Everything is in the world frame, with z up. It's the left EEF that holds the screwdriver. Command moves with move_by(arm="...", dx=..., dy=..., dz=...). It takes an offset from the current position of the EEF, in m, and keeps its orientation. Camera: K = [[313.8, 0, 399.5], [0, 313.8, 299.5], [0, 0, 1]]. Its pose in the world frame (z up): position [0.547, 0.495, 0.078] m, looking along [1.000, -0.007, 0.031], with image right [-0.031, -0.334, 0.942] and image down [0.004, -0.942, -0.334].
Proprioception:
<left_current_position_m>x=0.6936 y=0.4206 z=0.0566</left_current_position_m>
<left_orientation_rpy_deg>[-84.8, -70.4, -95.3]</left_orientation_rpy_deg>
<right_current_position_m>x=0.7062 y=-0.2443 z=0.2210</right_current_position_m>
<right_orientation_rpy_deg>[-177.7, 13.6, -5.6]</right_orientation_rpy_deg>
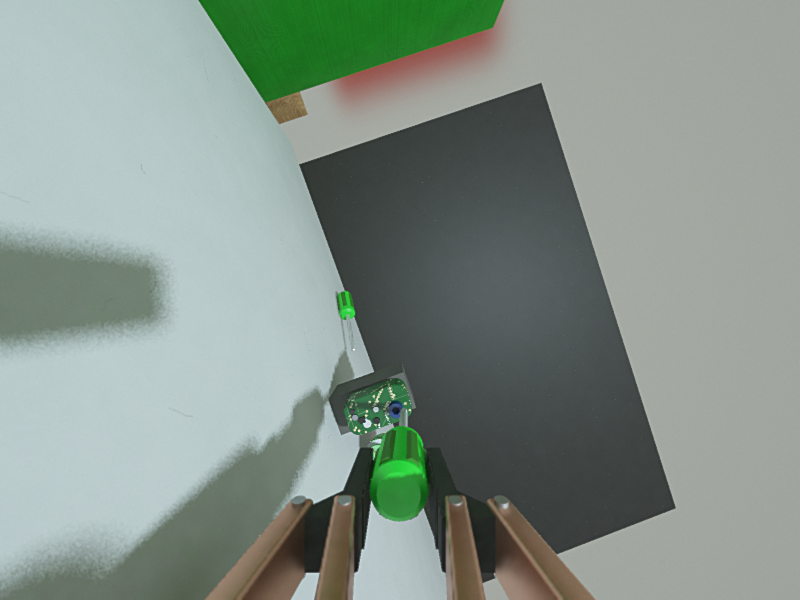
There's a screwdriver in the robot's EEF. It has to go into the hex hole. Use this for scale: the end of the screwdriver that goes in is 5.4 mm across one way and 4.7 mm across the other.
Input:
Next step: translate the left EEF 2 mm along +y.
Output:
move_by(arm="left", dx=0.0000, dy=0.0020, dz=0.0000)
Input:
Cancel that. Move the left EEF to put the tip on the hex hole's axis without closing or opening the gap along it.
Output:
move_by(arm="left", dx=0.0000, dy=0.0006, dz=-0.0062)
